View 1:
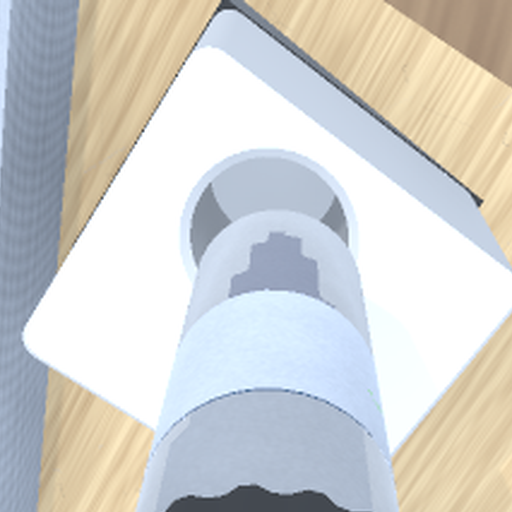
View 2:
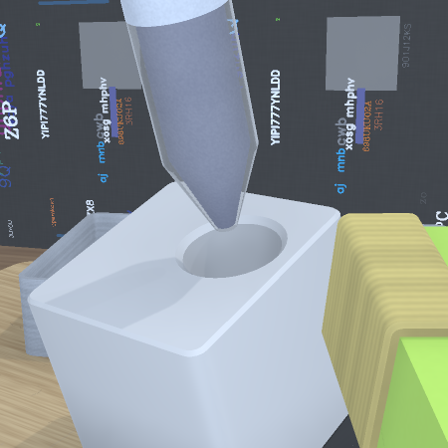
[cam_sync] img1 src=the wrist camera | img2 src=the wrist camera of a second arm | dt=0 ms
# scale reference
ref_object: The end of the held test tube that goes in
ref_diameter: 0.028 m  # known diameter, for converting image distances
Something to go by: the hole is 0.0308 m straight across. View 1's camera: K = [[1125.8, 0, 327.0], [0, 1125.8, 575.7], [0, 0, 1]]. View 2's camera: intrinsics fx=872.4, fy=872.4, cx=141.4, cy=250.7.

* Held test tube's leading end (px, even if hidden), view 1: [280, 253]
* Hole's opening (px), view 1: [269, 242]
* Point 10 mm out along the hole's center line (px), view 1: [268, 257]
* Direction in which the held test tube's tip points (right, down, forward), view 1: [-0.02, -0.52, 0.85]
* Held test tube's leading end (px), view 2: [226, 225]
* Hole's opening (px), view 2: [230, 245]
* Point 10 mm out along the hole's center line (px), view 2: [224, 217]
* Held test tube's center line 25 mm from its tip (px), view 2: [209, 151]
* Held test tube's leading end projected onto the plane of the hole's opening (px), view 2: [231, 248]
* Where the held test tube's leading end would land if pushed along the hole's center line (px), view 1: [280, 241]
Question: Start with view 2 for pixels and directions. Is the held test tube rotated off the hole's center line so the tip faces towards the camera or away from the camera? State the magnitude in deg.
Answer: 0°
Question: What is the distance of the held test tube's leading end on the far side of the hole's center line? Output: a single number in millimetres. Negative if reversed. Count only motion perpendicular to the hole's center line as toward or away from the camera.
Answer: -2
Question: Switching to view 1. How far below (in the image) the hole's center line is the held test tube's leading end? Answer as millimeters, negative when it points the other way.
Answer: 0
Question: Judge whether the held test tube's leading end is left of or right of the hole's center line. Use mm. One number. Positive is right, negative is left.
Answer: 2
